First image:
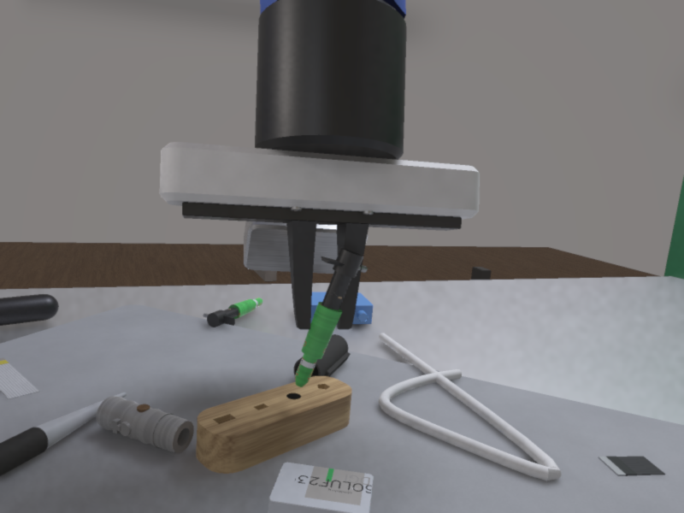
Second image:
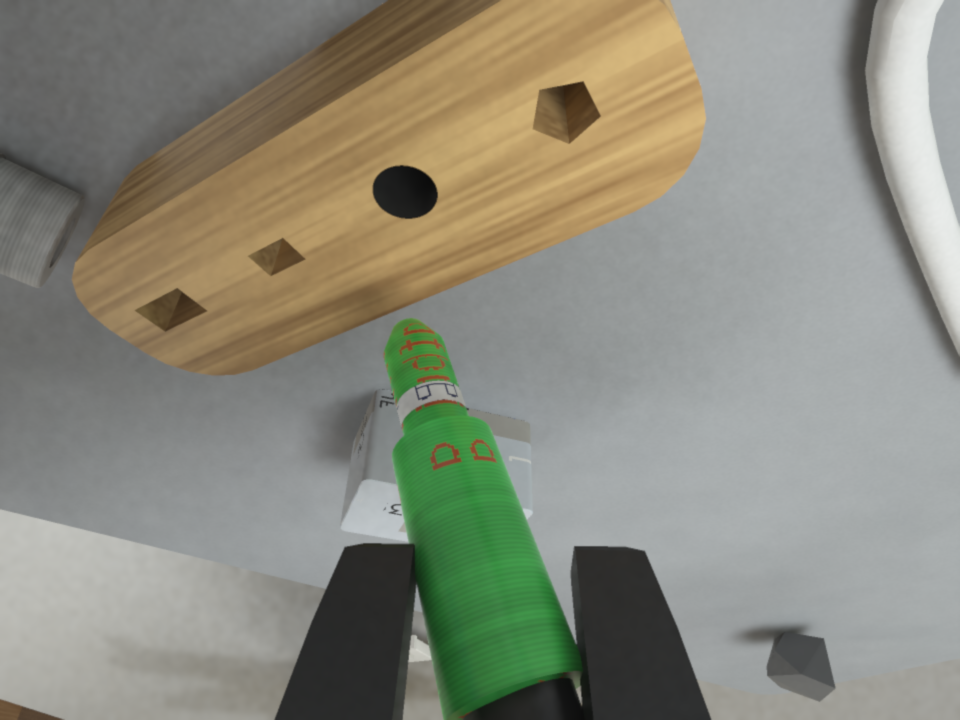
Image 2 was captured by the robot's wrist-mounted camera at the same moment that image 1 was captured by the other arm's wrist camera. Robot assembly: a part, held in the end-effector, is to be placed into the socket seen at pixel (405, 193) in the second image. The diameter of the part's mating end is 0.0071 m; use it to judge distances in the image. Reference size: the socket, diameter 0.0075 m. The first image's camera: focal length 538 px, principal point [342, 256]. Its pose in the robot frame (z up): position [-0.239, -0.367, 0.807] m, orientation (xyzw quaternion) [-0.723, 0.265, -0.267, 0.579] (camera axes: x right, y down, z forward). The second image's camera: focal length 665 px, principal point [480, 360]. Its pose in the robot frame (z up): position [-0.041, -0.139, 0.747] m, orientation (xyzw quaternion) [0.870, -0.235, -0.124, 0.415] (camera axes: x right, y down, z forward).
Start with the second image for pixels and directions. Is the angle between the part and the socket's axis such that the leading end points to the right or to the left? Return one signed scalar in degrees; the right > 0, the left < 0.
-17

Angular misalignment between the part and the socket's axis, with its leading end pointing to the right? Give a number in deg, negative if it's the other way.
-17

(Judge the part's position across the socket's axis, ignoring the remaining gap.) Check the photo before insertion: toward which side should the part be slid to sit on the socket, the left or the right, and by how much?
The left, 2.4 mm

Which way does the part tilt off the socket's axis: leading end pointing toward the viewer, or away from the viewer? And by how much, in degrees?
3 degrees away

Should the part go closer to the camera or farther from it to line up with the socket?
Closer
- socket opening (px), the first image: [293, 396]
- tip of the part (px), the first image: [299, 385]
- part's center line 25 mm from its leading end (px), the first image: [318, 338]
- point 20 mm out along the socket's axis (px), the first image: [296, 358]
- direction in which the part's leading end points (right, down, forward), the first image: [-0.37, 0.92, 0.11]
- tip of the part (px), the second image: [407, 329]
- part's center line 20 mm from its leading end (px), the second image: [450, 474]
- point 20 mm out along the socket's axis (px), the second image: [385, 323]
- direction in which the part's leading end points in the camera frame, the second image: [-0.28, -0.75, 0.60]
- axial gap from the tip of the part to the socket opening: 11.0 mm
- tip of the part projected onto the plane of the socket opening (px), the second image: [415, 264]
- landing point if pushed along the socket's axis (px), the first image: [297, 406]
